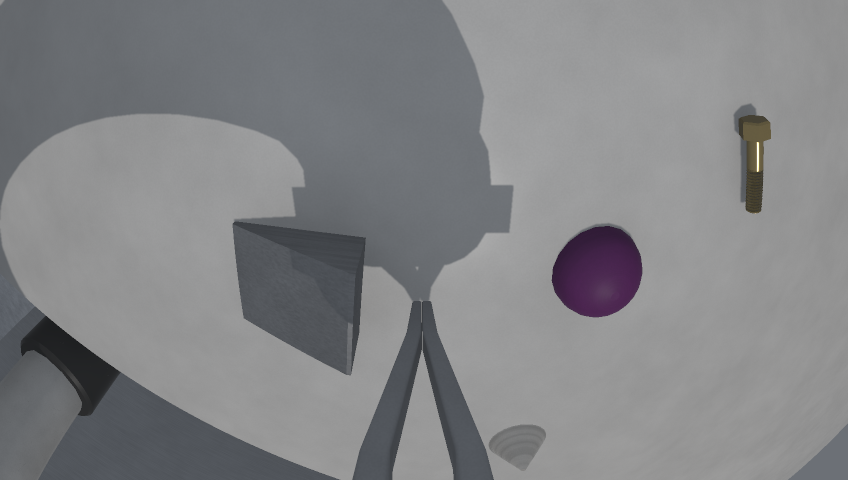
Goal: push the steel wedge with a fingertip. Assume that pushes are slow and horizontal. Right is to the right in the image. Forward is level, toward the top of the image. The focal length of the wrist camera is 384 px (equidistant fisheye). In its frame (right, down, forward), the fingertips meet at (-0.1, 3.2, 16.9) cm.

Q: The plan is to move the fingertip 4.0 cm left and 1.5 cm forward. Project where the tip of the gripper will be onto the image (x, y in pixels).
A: (329, 282)

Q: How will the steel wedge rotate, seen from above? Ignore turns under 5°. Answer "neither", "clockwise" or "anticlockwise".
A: anticlockwise

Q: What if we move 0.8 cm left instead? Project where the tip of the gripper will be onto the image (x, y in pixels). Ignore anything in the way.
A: (403, 311)
